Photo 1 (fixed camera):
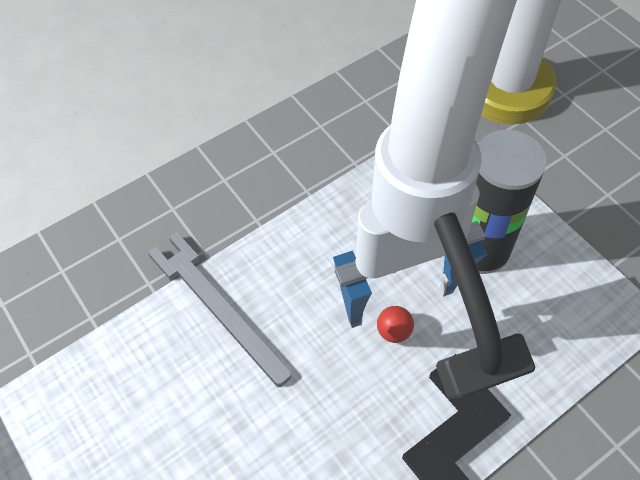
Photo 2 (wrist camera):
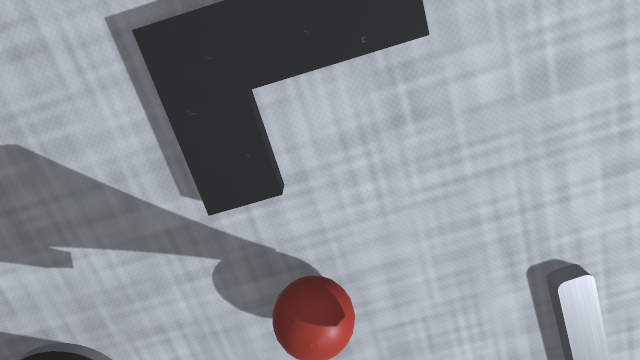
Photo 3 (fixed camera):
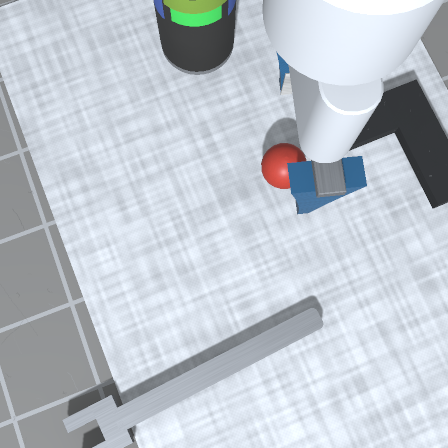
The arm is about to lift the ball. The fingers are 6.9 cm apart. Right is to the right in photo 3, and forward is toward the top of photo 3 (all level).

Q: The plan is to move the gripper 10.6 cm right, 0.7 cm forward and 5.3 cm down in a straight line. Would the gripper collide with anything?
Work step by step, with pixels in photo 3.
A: Path of the gripper's tip: (293, 146) to (433, 163)
Height above the table: 5.0 cm to -0.3 cm
After 8.8 cm, a finger hits the Z-shaped part at (396, 111).
Answer: Yes.
